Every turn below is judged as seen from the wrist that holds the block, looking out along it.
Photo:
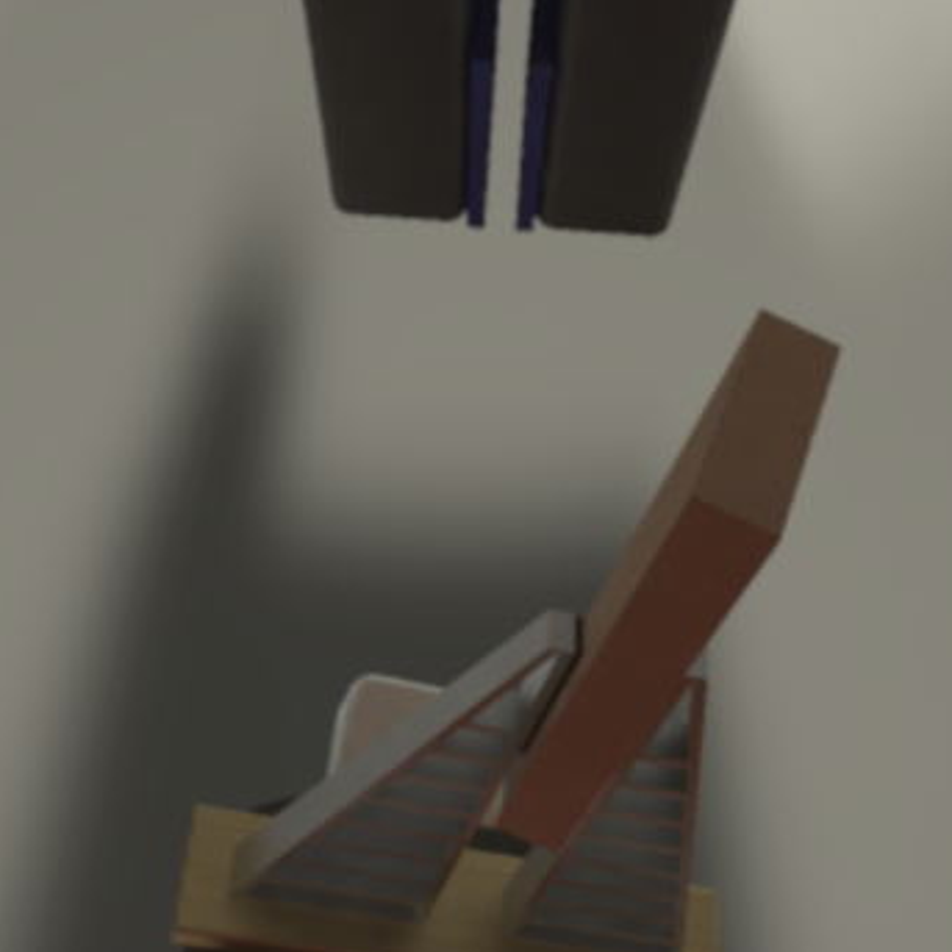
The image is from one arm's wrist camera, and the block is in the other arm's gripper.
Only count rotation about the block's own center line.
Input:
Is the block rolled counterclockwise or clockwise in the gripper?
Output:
counterclockwise
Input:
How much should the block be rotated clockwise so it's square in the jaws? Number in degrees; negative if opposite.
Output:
17
